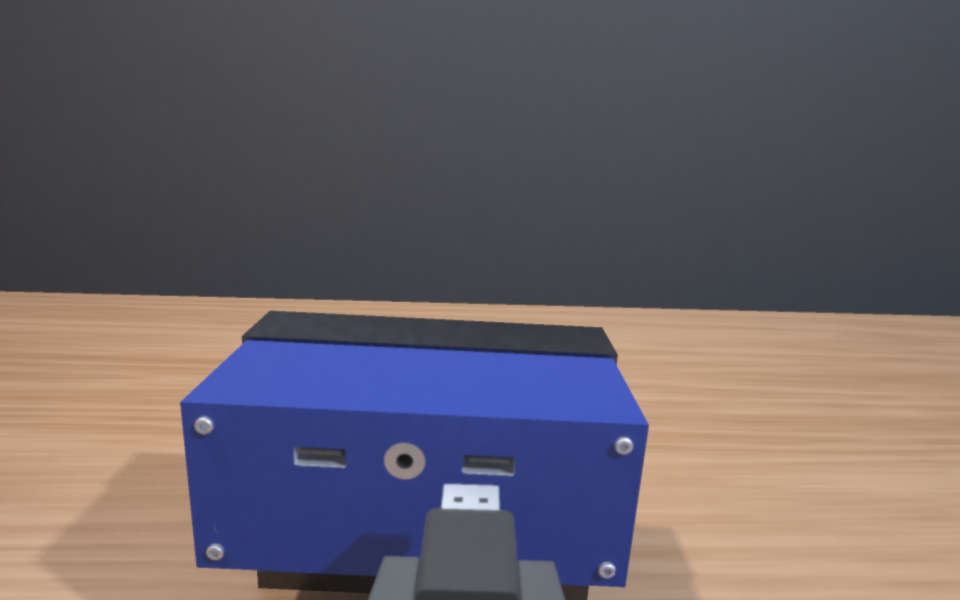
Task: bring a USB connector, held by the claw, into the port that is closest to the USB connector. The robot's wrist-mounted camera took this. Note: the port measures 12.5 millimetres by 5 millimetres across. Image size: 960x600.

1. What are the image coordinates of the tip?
(471, 493)
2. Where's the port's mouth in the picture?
(488, 465)
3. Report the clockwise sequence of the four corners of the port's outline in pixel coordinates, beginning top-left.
(463, 454), (515, 457), (514, 475), (462, 473)
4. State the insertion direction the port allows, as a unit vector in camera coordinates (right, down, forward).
[0.01, -0.29, 0.96]
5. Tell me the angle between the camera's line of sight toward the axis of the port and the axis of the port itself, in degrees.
31.9
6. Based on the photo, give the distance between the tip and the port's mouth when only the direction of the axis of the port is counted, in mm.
12.6
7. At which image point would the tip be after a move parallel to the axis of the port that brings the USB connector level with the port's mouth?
(472, 462)
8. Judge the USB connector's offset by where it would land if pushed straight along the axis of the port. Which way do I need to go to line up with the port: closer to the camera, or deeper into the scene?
Deeper into the scene.
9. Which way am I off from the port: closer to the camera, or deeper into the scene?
Closer to the camera.
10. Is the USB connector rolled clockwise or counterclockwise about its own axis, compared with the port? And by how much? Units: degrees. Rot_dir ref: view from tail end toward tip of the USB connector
1.1 degrees counterclockwise
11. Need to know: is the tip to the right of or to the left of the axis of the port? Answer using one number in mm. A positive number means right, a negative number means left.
-4.0
